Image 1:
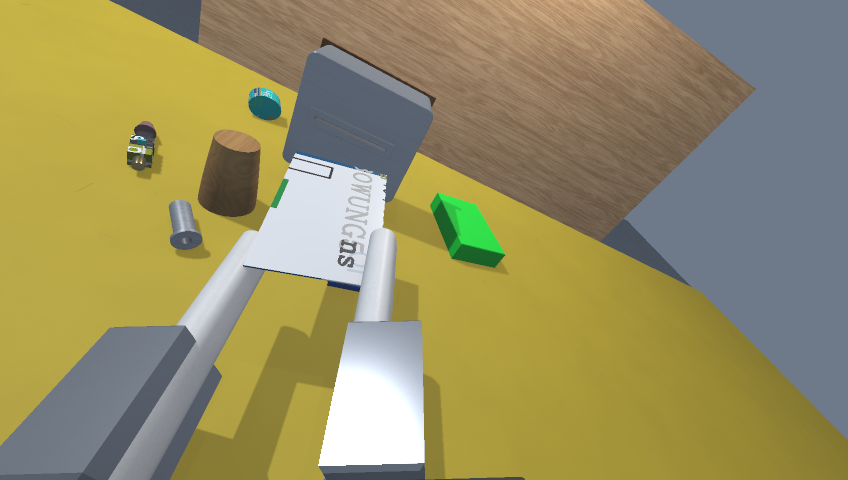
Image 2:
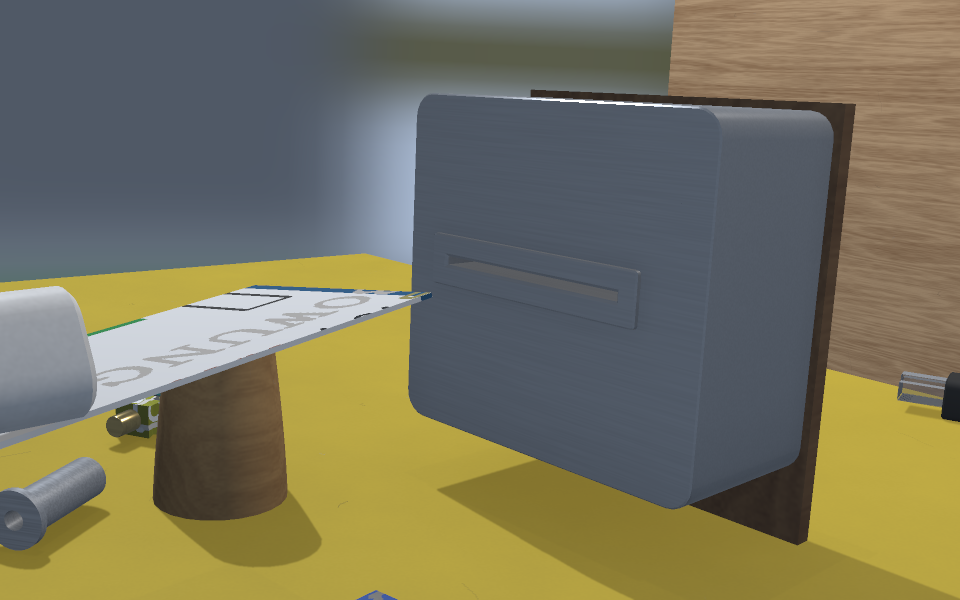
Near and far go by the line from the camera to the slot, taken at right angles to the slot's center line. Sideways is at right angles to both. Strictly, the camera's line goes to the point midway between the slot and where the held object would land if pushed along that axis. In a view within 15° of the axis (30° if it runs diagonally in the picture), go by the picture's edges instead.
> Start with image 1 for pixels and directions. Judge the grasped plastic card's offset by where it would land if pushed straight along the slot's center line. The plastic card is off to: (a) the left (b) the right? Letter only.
b

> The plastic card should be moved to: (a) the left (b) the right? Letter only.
a

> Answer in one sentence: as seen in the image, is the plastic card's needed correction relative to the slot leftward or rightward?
Its needed correction is leftward.

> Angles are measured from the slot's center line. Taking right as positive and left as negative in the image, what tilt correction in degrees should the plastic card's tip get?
5°

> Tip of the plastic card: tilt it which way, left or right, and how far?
5° to the right

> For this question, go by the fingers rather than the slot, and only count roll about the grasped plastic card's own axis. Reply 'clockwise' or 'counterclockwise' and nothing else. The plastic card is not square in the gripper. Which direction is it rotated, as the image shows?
clockwise

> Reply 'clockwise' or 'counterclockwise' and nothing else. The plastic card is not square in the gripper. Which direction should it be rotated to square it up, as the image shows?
counterclockwise

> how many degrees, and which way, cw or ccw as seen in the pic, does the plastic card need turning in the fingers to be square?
20° ccw

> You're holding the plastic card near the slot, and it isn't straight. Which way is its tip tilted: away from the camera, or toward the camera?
toward

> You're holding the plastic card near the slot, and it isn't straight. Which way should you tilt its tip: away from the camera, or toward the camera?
away

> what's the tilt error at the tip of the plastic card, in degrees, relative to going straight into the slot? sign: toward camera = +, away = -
+7°

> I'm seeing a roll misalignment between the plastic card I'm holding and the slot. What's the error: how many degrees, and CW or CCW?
7° CCW

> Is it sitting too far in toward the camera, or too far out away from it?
Too far in toward the camera
